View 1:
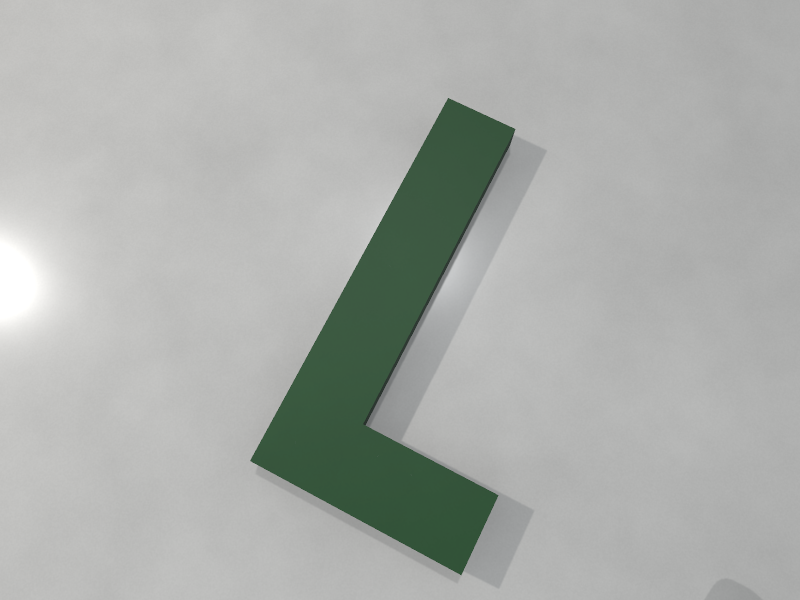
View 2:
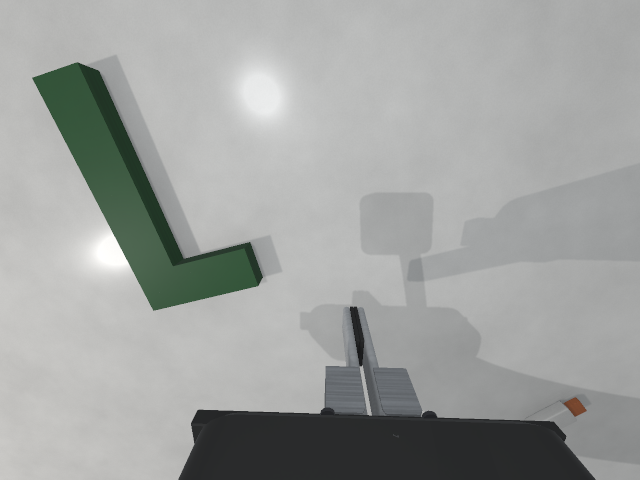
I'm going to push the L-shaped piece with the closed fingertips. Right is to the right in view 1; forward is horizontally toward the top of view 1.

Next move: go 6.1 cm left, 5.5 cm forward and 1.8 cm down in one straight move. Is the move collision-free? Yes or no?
Yes
